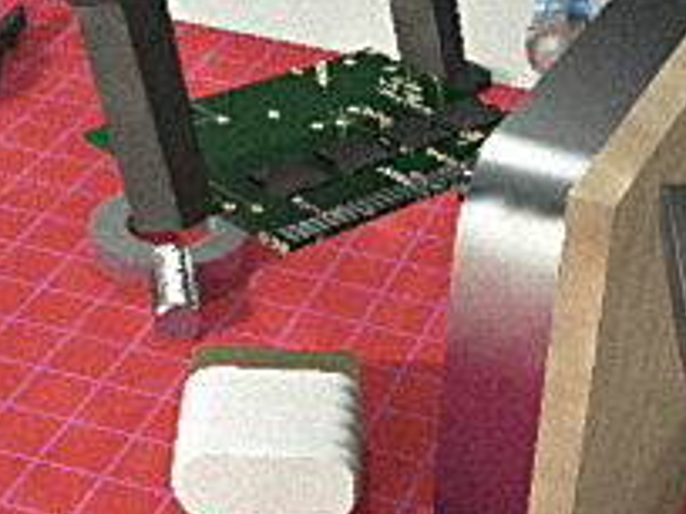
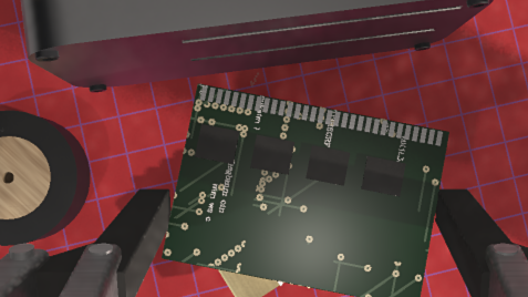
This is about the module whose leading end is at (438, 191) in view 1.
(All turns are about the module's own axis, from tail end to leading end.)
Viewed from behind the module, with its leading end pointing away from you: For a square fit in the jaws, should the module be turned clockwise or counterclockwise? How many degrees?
clockwise, 0.1°
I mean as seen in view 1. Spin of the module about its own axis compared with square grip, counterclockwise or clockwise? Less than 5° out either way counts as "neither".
neither
